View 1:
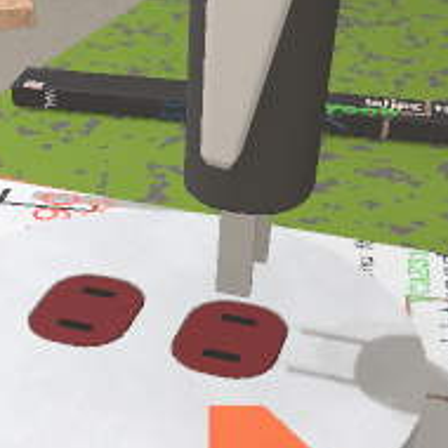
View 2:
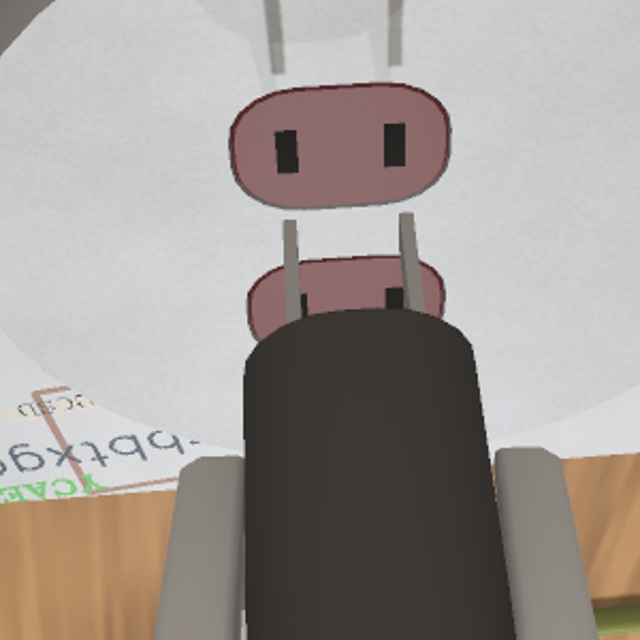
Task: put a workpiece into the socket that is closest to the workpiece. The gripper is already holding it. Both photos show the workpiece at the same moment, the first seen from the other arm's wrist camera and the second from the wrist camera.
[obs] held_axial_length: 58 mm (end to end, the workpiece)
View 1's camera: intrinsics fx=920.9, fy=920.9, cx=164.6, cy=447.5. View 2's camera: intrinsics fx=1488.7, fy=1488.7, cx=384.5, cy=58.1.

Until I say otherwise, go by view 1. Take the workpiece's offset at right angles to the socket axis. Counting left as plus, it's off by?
-1 mm
